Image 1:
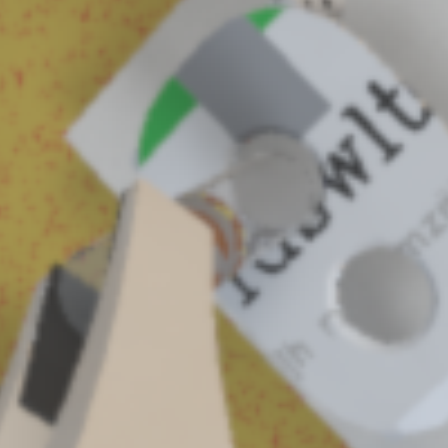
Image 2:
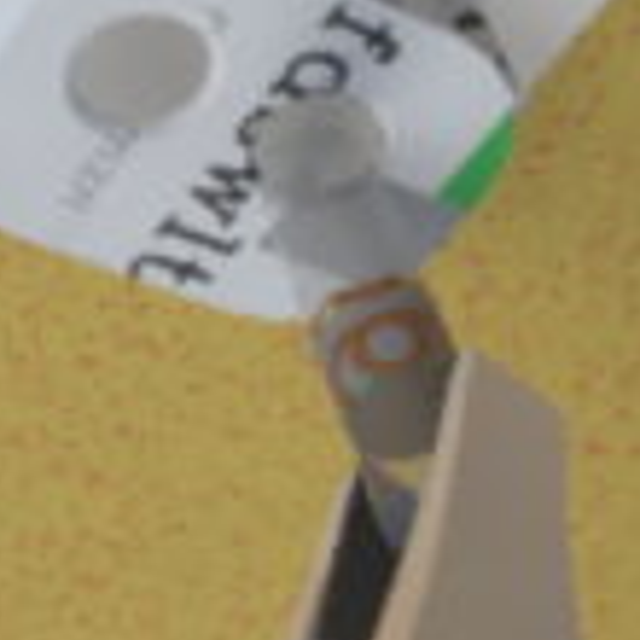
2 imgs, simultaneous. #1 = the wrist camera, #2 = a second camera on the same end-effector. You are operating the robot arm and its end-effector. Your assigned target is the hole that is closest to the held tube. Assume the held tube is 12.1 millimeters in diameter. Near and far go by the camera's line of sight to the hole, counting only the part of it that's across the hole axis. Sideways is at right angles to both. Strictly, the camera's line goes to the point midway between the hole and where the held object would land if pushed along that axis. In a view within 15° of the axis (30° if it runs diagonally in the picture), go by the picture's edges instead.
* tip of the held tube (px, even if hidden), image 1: [275, 192]
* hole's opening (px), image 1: [273, 183]
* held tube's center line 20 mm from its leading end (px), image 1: [214, 230]
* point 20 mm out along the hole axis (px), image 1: [216, 210]
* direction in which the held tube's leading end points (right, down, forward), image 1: [0.36, -0.10, 0.93]
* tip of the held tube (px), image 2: [311, 170]
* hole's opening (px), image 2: [320, 149]
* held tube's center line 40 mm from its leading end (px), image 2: [422, 442]
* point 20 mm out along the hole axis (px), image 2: [367, 283]
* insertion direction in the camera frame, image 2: [-0.37, -0.61, 0.70]
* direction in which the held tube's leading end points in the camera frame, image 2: [-0.39, -0.55, 0.74]
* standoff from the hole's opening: 3.3 mm
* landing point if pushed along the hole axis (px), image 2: [304, 149]
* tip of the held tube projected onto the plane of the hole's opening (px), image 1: [283, 187]
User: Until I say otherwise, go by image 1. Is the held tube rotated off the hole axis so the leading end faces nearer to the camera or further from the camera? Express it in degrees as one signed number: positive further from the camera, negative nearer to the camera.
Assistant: -3
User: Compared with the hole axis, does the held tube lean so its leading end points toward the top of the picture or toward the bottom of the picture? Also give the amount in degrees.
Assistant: up, 3 deg
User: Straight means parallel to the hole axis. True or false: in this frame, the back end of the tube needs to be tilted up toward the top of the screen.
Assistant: True
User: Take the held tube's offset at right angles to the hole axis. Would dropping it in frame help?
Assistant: No
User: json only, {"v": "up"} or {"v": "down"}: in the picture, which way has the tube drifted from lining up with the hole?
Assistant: {"v": "down"}
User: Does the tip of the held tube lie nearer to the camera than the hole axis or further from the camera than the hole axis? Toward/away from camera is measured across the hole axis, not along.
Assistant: nearer
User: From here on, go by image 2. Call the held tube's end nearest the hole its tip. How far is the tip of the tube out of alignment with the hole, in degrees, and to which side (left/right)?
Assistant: 2 degrees, left
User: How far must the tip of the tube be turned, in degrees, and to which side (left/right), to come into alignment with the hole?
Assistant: 2 degrees, right
